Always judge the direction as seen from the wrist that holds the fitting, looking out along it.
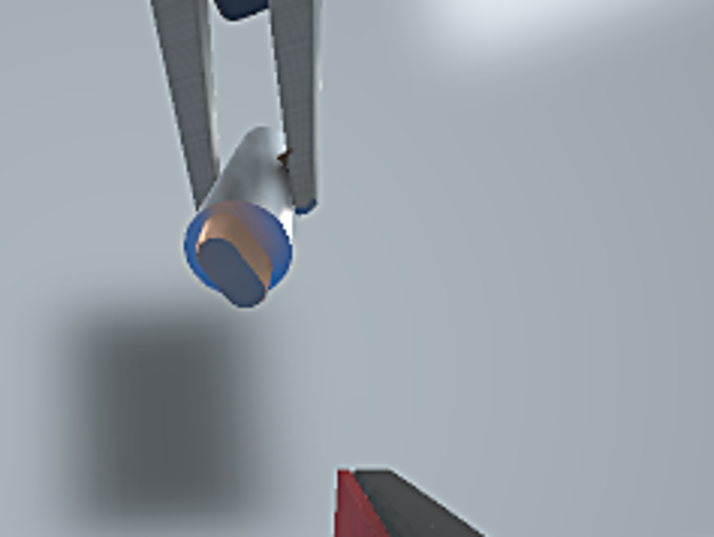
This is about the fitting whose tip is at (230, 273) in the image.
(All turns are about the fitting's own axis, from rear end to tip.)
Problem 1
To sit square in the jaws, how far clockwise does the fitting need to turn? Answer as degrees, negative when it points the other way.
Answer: -17.3
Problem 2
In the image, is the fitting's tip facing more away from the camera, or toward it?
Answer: Toward
